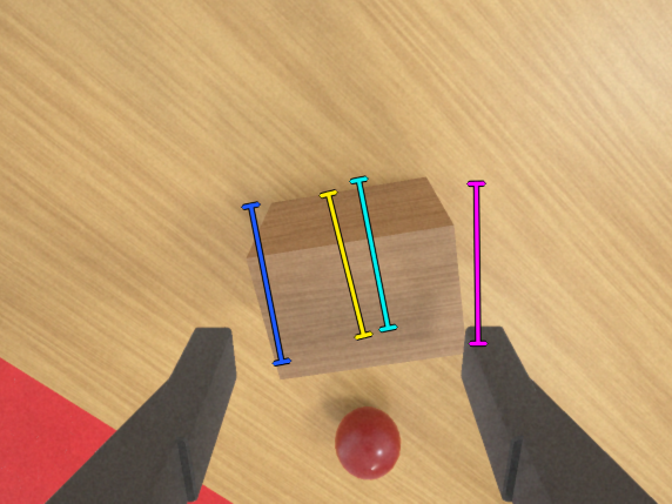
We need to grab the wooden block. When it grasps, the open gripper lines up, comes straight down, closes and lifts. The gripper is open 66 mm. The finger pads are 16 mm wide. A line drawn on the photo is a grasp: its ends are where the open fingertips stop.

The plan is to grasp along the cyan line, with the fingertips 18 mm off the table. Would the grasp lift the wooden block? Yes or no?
Yes
